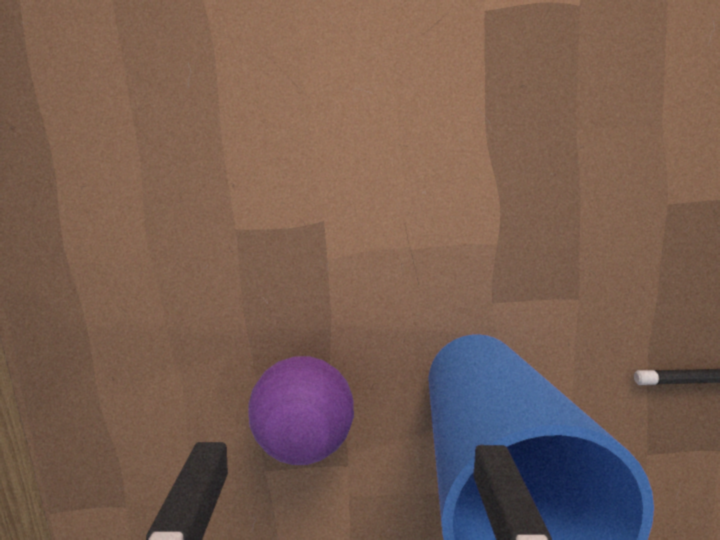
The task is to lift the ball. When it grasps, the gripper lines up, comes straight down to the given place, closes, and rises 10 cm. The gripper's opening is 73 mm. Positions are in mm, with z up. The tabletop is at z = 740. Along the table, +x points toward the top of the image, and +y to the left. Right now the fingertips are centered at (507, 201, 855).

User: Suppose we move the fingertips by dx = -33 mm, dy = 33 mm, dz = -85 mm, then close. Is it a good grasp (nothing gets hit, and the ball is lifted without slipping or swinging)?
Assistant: Yes

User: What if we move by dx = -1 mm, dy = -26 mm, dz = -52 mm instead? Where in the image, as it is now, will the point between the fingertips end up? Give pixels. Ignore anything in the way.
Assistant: (417, 385)

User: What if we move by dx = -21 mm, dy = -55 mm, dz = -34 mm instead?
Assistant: (500, 457)

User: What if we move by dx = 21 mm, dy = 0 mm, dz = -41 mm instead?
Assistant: (351, 342)

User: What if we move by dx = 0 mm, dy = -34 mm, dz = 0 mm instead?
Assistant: (466, 458)

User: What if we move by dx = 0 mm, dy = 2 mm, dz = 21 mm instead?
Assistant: (344, 509)

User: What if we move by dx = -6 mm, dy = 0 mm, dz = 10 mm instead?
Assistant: (350, 501)

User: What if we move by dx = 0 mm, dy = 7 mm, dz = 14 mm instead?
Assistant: (324, 490)
